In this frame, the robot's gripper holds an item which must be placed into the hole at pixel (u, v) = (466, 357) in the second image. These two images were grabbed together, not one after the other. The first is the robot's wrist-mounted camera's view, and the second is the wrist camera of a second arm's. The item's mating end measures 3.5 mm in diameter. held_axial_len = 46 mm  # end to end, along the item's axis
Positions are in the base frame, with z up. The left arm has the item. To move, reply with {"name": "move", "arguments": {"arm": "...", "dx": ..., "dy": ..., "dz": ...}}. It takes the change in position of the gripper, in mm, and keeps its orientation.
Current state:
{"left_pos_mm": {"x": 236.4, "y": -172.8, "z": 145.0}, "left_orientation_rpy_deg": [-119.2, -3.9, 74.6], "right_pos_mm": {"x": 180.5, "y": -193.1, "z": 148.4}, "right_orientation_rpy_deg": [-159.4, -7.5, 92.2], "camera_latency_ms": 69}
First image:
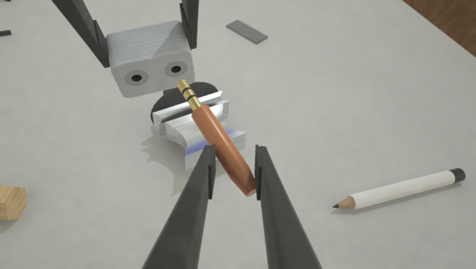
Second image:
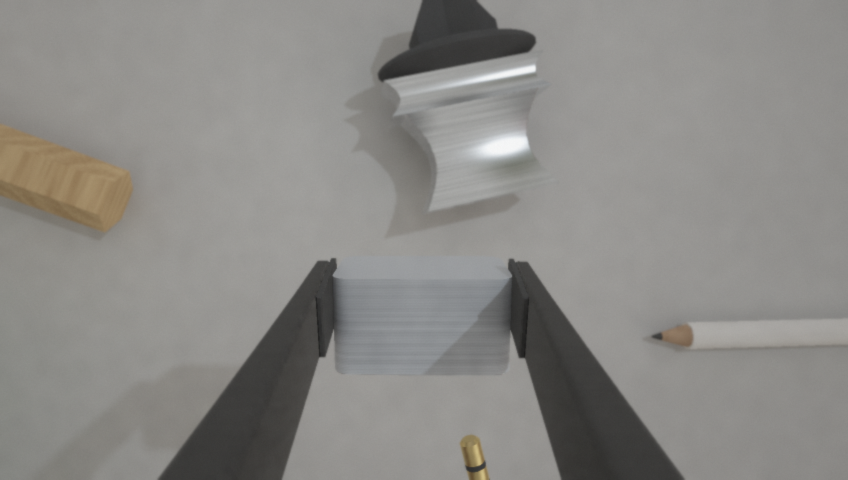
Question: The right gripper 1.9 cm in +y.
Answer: {"name": "move", "arguments": {"arm": "right", "dx": 0.0, "dy": 19.0, "dz": 0.0}}
